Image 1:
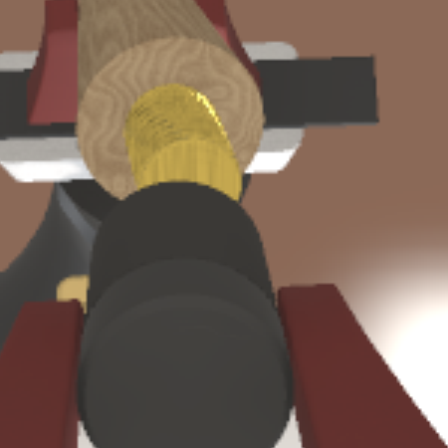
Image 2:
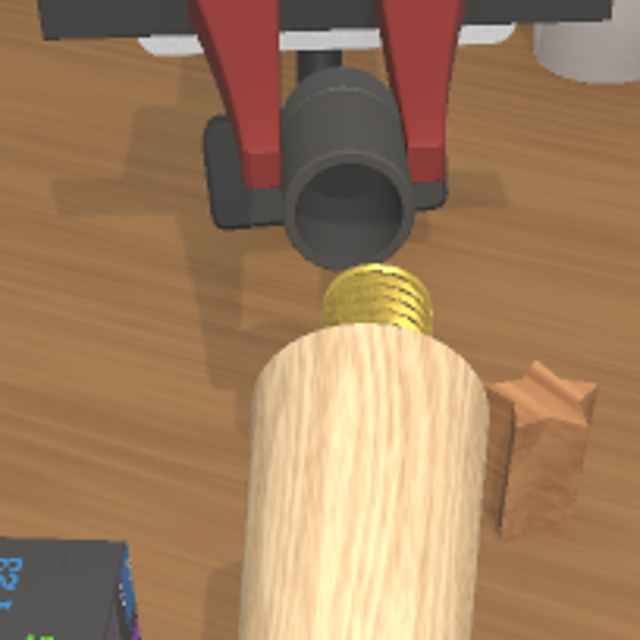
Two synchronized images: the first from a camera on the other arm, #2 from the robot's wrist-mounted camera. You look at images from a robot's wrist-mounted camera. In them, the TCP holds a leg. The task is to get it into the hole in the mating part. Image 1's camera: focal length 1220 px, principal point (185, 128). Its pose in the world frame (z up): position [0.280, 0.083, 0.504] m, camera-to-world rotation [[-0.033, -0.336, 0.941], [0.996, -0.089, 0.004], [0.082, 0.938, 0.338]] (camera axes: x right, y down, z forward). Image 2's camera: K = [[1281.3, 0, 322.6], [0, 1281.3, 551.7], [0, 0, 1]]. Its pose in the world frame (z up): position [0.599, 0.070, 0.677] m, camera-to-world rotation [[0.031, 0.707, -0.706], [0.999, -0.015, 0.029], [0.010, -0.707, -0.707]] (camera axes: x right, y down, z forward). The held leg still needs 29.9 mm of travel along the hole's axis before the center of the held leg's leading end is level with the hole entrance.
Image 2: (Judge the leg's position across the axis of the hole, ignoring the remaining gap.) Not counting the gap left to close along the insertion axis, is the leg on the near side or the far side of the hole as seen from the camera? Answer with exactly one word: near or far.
near

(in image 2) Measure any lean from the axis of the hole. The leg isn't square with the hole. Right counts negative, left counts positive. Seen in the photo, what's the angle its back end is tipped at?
7°

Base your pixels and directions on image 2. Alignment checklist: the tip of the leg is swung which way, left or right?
right

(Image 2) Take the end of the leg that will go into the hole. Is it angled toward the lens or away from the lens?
Toward the lens

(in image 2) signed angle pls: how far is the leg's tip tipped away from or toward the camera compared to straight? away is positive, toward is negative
-7°

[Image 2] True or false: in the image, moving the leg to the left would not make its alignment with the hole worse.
True

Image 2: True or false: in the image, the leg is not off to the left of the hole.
True
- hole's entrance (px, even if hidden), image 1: (177, 261)
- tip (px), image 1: (191, 188)
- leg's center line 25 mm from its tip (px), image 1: (169, 120)
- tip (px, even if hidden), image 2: (377, 306)
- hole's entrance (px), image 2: (348, 214)
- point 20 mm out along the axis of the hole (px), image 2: (355, 278)
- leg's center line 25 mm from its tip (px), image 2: (368, 429)
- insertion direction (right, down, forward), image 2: [-0.03, -0.67, 0.74]
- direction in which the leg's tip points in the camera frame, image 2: [0.07, -0.76, 0.64]
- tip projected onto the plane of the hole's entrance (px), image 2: (365, 206)
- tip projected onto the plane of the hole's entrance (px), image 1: (199, 268)

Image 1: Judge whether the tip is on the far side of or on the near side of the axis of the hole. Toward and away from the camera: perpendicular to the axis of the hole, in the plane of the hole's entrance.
far side

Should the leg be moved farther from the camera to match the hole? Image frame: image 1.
No
